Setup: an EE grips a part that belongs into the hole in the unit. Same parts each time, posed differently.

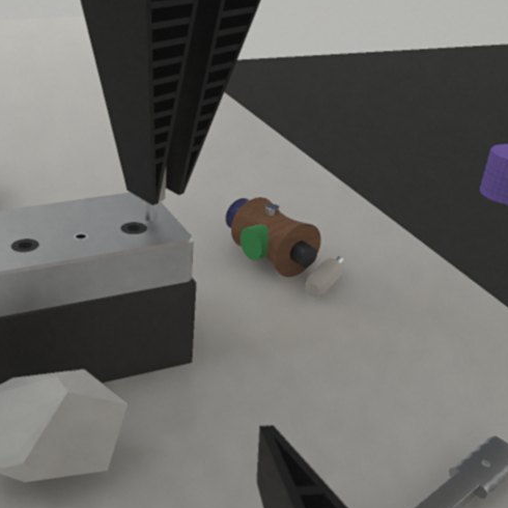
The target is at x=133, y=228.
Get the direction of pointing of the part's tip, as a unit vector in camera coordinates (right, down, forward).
[0.00, 0.89, 0.46]

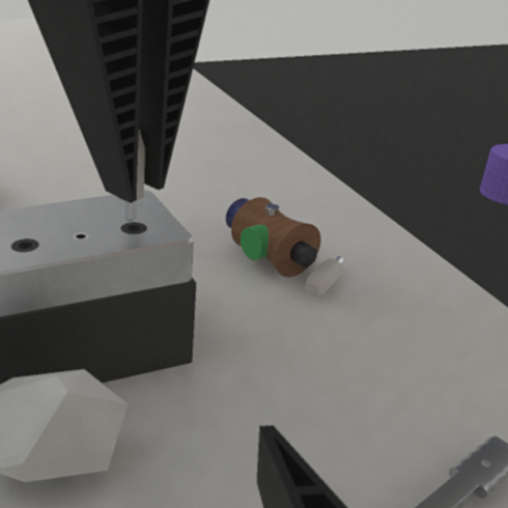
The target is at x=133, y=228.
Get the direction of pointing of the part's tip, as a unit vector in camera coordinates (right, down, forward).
[0.01, 0.89, 0.46]

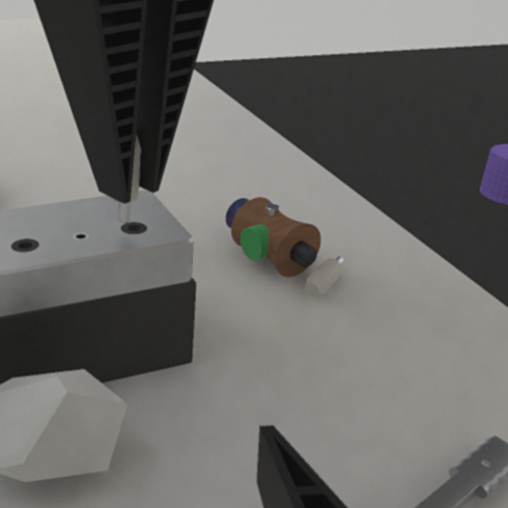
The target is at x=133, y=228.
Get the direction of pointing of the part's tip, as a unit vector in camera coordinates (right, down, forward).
[-0.03, 0.90, 0.43]

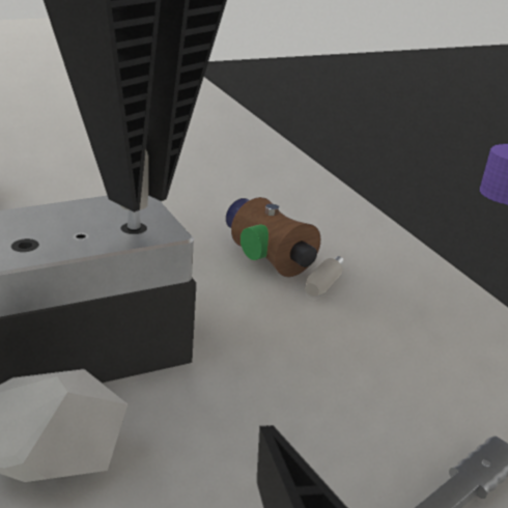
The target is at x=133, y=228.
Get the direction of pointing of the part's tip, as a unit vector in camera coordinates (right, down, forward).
[0.01, 0.89, 0.47]
